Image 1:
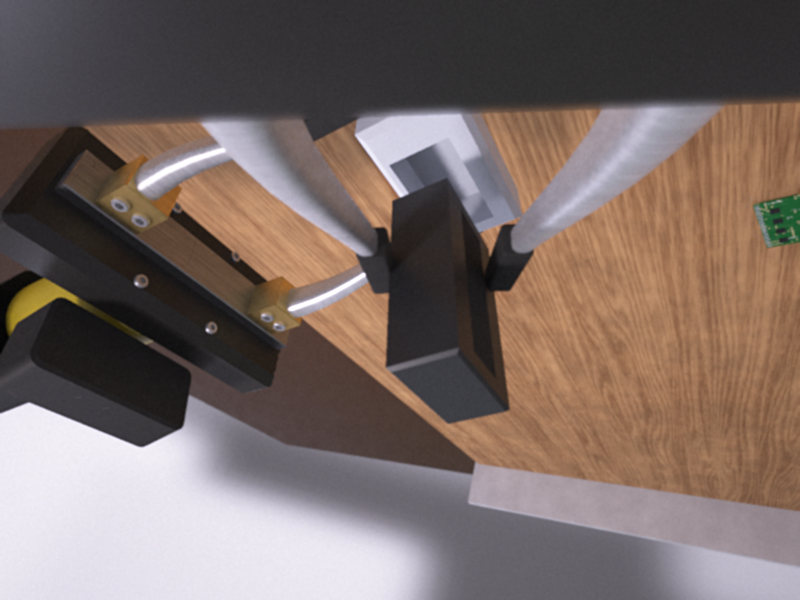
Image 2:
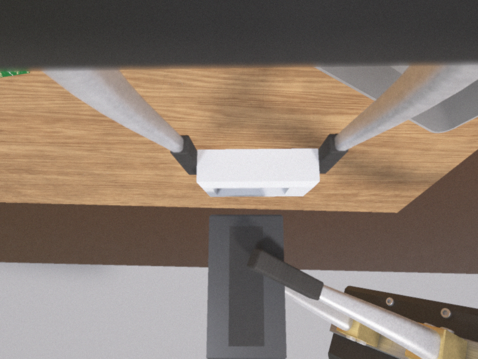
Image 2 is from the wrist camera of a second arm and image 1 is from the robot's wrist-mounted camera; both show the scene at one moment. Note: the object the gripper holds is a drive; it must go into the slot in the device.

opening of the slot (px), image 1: (443, 192)
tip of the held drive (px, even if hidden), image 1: (442, 224)
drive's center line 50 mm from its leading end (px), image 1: (450, 367)
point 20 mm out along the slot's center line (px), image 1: (446, 237)
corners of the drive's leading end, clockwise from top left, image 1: (396, 199), (445, 179), (485, 246), (440, 262)
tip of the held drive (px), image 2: (246, 215)
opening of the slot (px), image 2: (250, 191)
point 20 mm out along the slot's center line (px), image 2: (251, 234)
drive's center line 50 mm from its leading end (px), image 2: (246, 334)
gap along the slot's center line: 11 mm
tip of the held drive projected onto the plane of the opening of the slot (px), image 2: (245, 191)
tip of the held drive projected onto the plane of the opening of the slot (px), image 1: (441, 199)
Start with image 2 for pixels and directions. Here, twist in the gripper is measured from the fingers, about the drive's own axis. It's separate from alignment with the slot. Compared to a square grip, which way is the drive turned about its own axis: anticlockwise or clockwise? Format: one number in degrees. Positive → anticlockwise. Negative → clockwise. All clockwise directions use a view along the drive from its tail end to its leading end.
26
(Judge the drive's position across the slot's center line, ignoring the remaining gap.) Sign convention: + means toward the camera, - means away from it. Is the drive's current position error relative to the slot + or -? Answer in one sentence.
The error is +.
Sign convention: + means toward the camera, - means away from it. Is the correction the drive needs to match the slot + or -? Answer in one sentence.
The correction is -.
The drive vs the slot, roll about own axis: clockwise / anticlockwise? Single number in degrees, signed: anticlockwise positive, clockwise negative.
-1
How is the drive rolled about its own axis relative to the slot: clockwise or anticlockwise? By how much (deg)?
clockwise, 1°
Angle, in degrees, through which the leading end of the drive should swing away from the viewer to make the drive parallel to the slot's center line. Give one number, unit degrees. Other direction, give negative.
0
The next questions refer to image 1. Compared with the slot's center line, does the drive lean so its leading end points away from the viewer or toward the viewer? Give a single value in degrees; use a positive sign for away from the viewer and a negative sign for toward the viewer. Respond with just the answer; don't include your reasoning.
0
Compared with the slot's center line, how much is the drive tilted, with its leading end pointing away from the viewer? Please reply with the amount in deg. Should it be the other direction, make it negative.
0
